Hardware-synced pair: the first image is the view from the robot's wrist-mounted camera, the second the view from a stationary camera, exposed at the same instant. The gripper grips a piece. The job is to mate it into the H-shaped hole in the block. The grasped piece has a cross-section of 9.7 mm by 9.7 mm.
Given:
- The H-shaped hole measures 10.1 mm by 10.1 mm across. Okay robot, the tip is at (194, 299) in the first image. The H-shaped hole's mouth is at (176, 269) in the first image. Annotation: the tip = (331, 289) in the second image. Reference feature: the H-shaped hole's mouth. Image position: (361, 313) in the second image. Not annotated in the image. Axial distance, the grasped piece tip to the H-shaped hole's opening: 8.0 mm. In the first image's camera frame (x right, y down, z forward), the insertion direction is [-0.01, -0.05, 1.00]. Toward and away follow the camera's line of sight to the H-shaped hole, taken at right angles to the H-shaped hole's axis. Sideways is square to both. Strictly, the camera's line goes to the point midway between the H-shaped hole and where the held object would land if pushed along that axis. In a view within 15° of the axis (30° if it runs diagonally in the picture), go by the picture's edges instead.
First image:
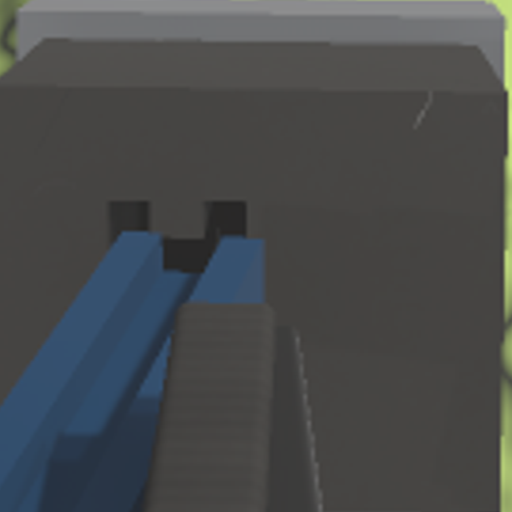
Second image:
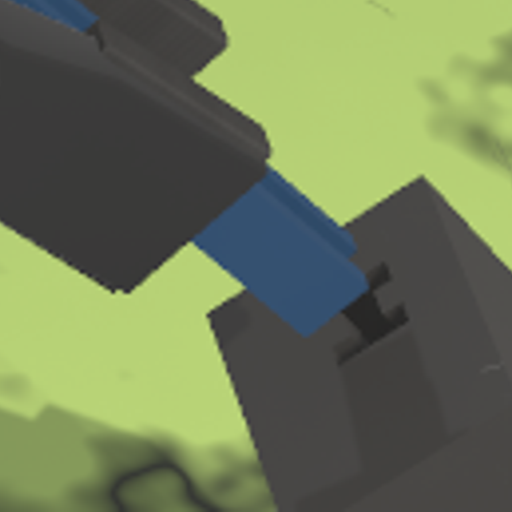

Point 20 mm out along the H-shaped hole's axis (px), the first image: (152, 350)
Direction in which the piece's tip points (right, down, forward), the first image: [0.14, -0.17, 0.97]
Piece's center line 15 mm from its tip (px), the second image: (248, 218)
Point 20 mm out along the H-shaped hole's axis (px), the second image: (274, 223)
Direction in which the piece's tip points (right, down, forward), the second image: [0.67, 0.62, 0.41]
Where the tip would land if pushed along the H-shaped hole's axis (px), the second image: (365, 324)
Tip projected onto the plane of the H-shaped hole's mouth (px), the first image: (201, 270)

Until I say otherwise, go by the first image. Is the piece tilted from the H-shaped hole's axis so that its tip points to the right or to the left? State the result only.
Right

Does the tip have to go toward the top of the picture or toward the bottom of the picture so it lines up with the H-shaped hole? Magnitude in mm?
Up, 0.1 mm

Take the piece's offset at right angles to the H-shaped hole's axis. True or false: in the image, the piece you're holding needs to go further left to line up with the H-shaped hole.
True

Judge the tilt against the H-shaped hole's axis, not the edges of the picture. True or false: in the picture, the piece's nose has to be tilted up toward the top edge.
False

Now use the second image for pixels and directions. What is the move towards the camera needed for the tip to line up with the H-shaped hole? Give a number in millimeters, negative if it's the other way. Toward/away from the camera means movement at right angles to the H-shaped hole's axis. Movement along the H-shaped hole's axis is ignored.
-1.8

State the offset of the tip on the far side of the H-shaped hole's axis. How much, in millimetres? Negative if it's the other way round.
-1.8
